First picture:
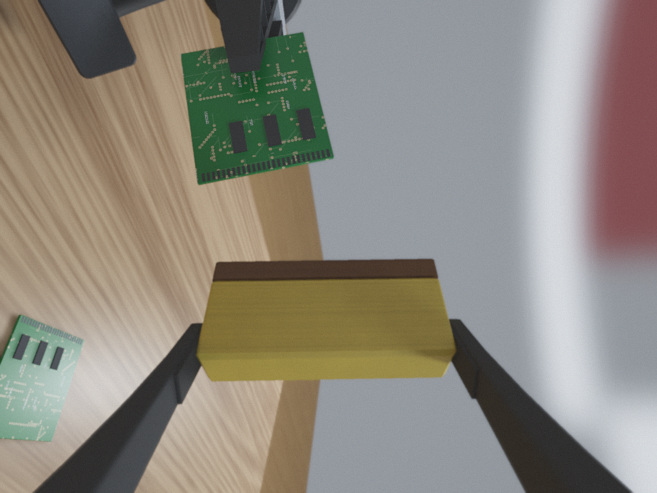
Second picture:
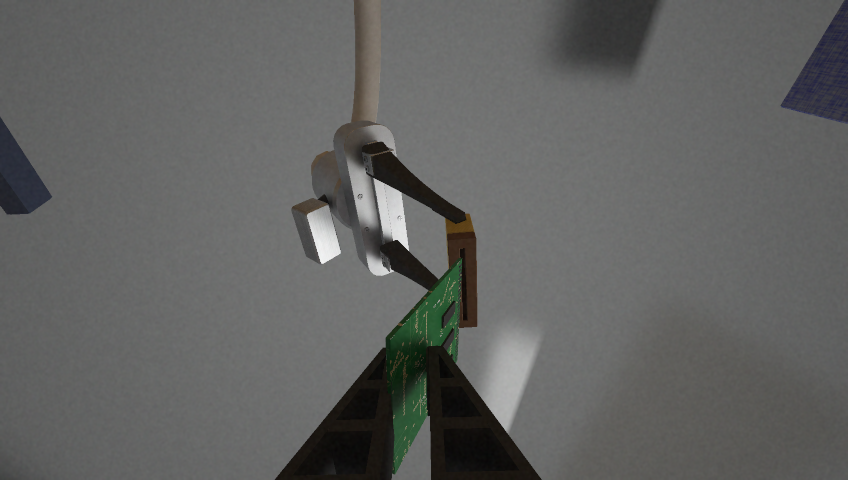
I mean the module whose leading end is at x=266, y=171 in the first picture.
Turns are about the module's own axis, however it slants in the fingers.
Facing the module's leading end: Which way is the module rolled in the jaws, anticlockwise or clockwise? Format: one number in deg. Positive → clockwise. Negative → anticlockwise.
-2

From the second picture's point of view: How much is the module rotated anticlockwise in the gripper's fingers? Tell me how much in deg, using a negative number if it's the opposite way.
-2

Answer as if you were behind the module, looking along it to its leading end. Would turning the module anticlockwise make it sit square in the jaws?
yes
